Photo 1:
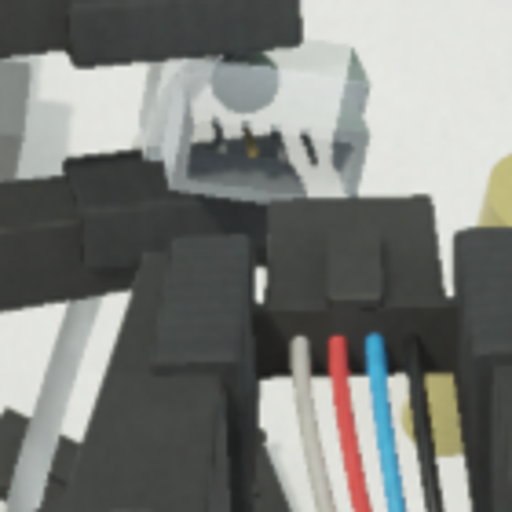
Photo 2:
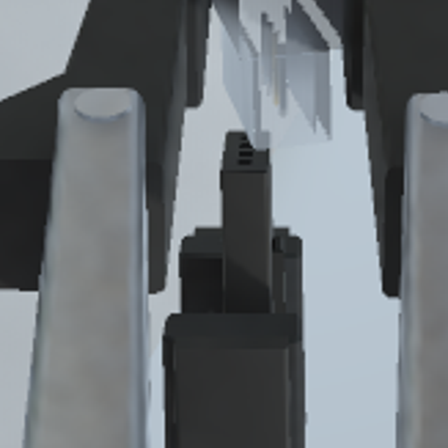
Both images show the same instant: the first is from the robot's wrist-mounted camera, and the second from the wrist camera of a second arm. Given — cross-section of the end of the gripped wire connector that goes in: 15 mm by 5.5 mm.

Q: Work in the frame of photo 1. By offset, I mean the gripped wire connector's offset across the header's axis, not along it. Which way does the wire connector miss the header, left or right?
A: right

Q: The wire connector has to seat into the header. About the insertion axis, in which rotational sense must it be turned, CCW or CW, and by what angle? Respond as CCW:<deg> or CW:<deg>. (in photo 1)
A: CW:13

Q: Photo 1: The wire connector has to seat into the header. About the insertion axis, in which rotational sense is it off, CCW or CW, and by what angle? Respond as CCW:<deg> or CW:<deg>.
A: CCW:13

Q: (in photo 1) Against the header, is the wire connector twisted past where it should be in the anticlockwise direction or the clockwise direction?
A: anticlockwise

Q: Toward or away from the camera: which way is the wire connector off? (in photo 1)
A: Away from the camera

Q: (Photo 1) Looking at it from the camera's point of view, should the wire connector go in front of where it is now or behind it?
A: front

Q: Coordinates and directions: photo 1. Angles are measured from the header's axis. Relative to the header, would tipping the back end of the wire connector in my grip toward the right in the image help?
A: Yes

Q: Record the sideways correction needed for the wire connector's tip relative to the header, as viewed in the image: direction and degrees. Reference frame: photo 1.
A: Left, 7°
